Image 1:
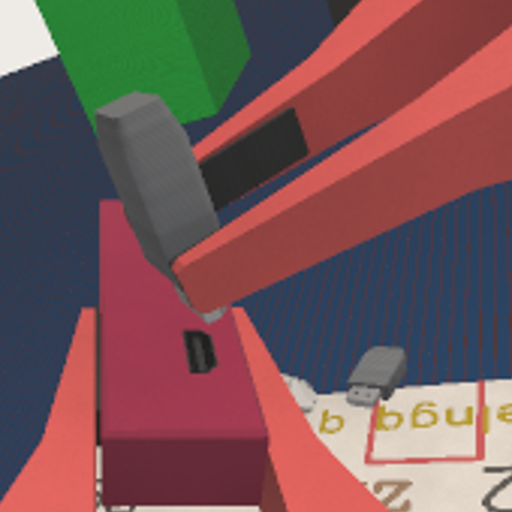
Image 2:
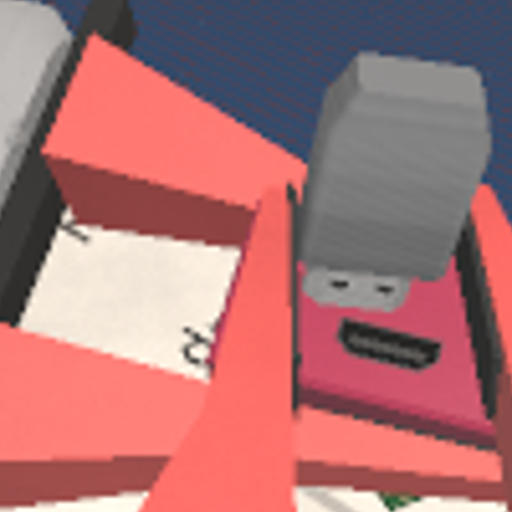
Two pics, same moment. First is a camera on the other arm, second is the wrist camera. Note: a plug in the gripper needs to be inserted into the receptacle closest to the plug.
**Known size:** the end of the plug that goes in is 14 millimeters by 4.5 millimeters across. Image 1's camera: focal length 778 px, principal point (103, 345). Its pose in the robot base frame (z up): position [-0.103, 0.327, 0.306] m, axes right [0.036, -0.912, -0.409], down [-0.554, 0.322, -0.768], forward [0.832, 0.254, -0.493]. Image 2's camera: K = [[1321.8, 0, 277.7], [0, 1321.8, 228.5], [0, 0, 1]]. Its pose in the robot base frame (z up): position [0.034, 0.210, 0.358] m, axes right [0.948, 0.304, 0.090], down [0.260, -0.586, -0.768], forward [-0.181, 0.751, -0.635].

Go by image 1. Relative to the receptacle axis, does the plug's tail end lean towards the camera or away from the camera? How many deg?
Away, 2 degrees

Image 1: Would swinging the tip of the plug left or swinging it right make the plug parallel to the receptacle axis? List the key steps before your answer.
Tip at (205, 306)
30 mm back along its center line: (141, 145)
If it were straight, that would be at (217, 135)
The difference has a component of 75.8 px left
At about 6.45 px/mm, that's 75.8 / 6.45 = 11.8 mm
Its tail end leans asin(11.8 / 30) = 23° that way, so its tip points right
Answer: Left

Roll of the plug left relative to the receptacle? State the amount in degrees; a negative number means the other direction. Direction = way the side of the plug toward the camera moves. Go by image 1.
-16

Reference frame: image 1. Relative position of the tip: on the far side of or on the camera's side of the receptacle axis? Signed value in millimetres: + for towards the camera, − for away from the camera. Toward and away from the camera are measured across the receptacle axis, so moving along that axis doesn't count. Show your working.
Image 1: tip at (205, 306), receptacle at (200, 350)
Image 2: tip at (353, 297), receptacle at (387, 346)
Let g be the gap along the axis, d the offset away from image 1's camera, and s the offset to the right in image 1
s ≈ 0.3 mm
In image 1 it looks 7.6 mm out along the axis: 0.84 g + 0.54 d = 7.6
In image 2 it looks -5.5 mm across the axis (right is positive): 0.97 d - 0.25 s = -5.5
Solving: g = 12.6 mm, d = -5.6 mm
Answer: 5.6
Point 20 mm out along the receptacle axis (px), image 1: (207, 253)
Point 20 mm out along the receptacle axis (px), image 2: (396, 287)
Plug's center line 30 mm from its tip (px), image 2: (406, 124)
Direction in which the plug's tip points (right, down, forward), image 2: [-0.18, 0.73, 0.66]
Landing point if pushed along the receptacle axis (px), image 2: (350, 333)
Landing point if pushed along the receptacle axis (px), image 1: (200, 366)

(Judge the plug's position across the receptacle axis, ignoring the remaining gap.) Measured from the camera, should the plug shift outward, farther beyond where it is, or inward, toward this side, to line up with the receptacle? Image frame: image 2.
Inward

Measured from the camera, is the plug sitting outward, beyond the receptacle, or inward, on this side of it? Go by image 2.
Outward
